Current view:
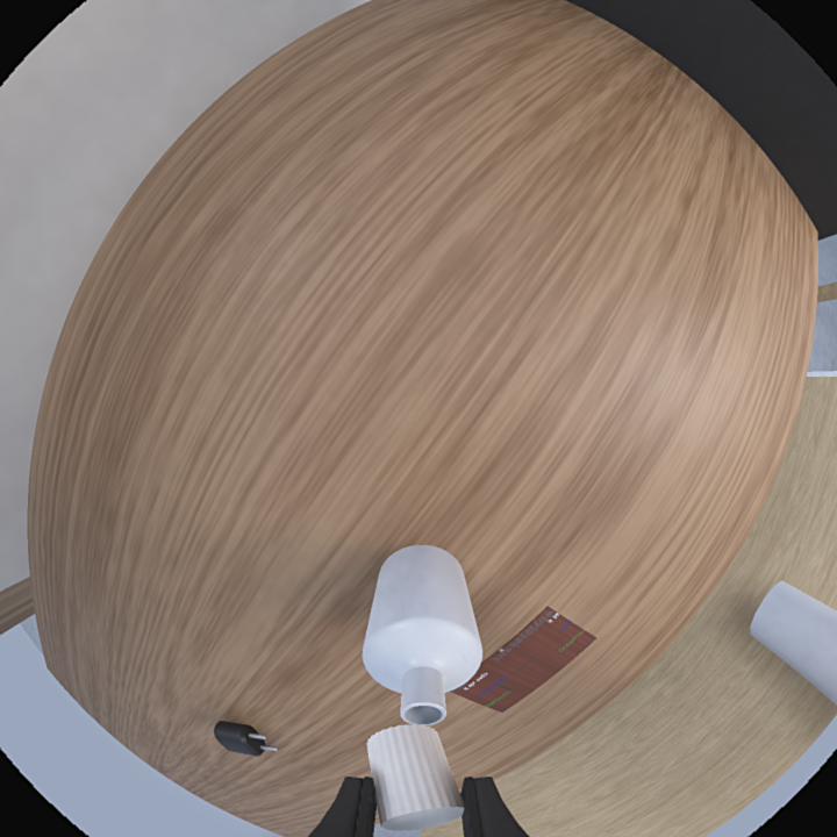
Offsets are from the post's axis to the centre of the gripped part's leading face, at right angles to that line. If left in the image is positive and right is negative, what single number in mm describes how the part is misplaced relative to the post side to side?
+5.7 mm

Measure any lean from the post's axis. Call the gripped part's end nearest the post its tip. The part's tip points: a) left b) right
a

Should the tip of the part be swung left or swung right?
It should be swung right.
